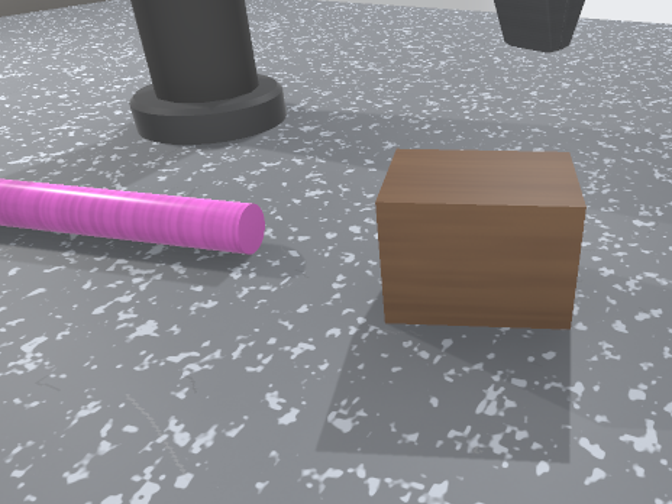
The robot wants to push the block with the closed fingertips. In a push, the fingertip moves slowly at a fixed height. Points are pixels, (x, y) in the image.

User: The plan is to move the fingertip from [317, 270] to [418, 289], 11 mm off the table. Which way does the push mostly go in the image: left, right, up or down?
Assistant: right

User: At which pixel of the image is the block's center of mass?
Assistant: [479, 235]

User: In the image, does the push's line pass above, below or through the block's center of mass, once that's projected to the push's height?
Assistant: Below it

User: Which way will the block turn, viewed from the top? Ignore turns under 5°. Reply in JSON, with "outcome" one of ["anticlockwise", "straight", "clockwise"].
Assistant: {"outcome": "anticlockwise"}
